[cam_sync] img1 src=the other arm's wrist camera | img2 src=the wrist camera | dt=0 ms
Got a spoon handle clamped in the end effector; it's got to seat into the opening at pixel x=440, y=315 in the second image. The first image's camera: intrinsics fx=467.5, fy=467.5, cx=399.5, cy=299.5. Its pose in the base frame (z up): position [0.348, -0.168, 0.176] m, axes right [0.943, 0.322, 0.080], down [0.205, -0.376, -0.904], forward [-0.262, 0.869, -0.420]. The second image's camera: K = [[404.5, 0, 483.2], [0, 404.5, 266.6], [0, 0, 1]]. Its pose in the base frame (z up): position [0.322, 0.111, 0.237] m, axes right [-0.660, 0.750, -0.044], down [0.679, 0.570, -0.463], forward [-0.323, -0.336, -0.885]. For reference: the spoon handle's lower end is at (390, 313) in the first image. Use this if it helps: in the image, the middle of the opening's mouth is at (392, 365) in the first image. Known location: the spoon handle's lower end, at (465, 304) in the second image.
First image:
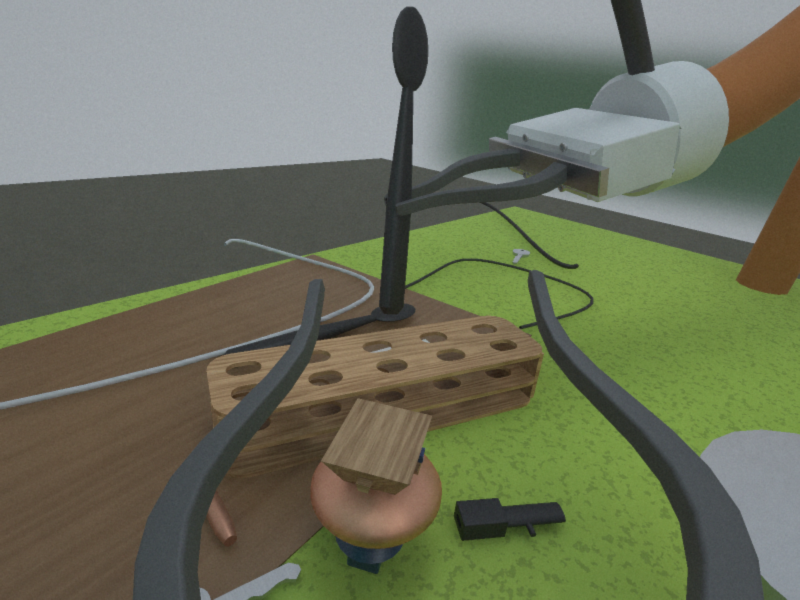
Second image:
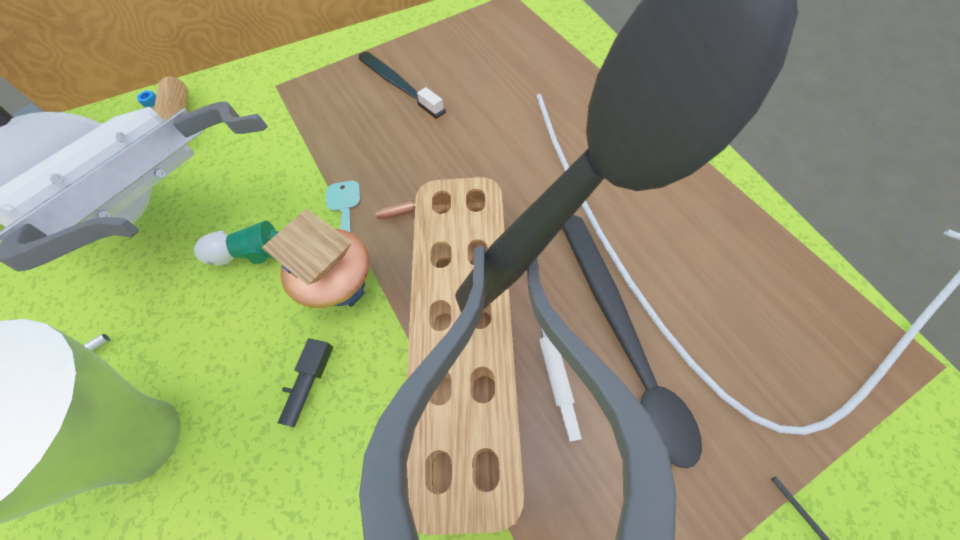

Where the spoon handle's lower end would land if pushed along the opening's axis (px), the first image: (387, 350)
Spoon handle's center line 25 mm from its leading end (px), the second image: (479, 289)
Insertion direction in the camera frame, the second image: [0.04, 0.46, 0.89]

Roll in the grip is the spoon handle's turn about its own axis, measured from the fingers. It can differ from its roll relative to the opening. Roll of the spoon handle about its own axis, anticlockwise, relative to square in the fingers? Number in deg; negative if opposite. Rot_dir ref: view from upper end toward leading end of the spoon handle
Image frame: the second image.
21
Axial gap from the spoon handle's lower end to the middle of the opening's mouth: 23.3 mm
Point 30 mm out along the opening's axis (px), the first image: (396, 316)
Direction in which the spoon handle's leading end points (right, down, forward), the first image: [-0.08, 0.99, 0.09]
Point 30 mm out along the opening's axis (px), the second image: (431, 291)

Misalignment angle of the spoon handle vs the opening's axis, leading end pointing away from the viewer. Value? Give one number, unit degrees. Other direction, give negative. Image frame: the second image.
13

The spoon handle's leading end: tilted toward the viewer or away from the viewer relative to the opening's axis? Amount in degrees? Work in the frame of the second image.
13 degrees away

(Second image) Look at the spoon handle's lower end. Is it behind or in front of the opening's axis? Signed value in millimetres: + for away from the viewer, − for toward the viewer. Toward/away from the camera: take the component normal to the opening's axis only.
-8.1
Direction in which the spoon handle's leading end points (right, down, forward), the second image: [-0.27, 0.33, 0.91]

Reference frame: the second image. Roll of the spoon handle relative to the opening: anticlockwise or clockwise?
Anticlockwise

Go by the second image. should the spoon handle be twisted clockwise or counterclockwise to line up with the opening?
clockwise

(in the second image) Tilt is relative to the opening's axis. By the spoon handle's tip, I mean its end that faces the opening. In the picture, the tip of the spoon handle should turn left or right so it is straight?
right

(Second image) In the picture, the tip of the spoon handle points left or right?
left
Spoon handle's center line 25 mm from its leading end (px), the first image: (394, 268)

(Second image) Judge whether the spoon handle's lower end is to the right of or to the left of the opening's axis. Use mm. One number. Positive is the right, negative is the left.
13.7
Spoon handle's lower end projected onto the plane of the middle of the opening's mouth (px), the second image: (469, 321)

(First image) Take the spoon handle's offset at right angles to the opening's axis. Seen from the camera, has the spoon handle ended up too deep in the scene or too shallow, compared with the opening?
Too deep

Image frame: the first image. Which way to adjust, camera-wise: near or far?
Near.
